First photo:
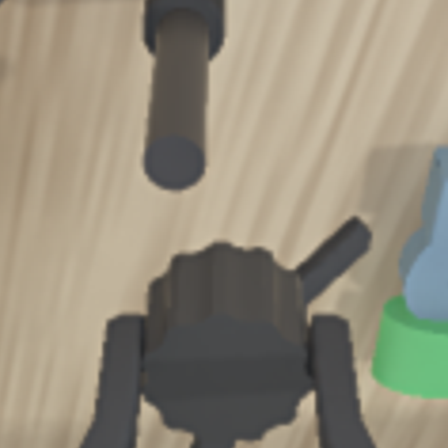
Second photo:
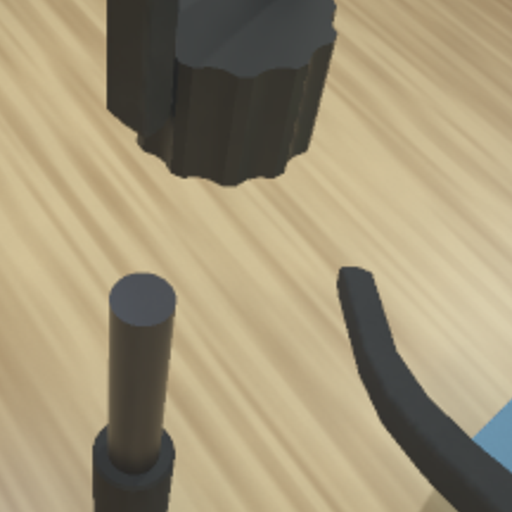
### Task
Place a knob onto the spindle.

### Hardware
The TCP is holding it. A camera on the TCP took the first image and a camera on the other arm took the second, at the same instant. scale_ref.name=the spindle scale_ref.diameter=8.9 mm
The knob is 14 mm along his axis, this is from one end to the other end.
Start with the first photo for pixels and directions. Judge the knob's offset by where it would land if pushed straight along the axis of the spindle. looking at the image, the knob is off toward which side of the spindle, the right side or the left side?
the right side

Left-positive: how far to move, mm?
7 mm

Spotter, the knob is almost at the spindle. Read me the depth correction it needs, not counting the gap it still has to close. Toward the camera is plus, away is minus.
+3 mm
